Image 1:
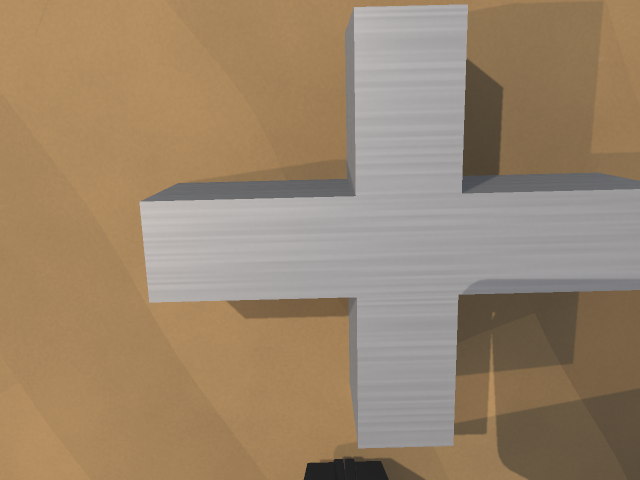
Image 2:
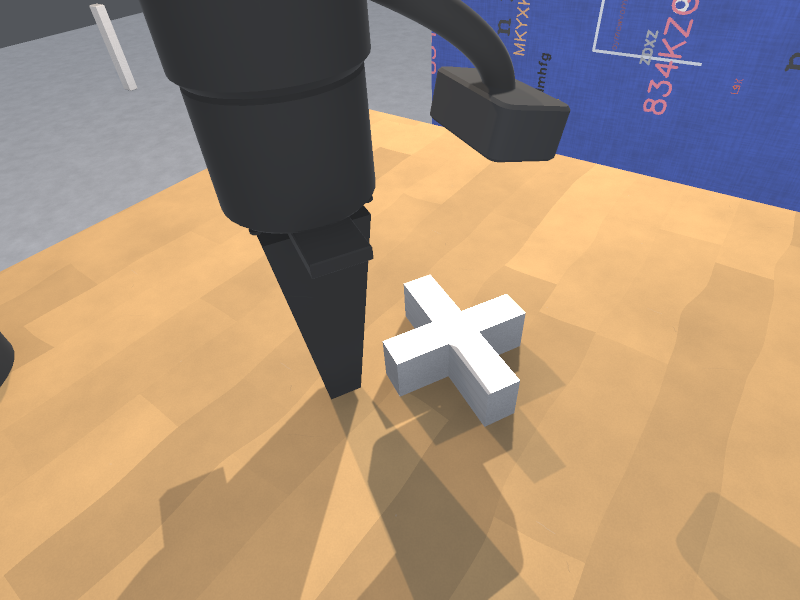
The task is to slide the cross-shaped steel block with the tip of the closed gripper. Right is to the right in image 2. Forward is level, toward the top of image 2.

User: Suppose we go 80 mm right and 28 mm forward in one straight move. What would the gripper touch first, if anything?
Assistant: The cross-shaped steel block
